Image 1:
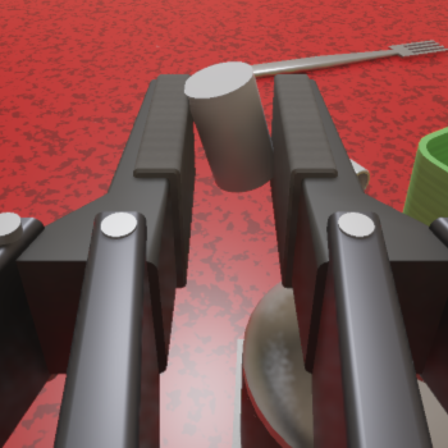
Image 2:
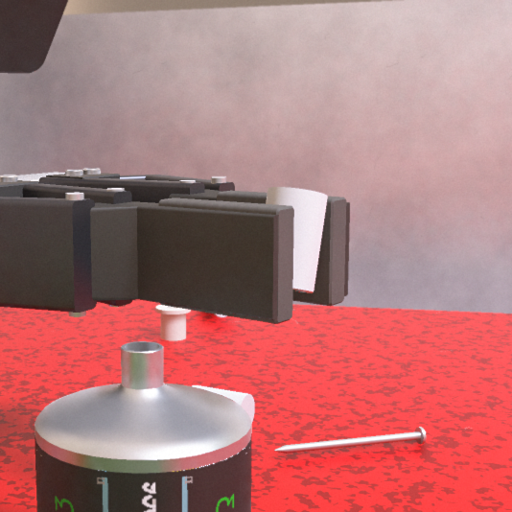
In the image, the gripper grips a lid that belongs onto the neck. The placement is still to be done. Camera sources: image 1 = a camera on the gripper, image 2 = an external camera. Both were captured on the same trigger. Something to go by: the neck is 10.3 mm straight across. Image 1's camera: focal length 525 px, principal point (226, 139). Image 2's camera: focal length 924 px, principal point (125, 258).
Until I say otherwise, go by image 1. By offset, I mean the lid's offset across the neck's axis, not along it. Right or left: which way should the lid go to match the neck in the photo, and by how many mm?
Right, 29.7 mm
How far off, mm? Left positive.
29.7 mm
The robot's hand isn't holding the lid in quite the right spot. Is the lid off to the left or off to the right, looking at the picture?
It's off to the left.
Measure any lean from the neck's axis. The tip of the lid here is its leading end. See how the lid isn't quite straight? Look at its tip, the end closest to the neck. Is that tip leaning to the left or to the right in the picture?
Right
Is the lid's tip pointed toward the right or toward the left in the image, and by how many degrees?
Toward the right, 14°
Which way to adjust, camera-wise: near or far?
Near.
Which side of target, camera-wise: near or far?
Far.
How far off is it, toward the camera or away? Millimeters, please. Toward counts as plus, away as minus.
-17.9 mm
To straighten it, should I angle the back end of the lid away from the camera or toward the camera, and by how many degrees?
Away from the camera, 3 degrees
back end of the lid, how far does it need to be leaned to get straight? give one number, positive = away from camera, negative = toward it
+3°
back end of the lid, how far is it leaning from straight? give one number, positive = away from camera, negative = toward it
-3°
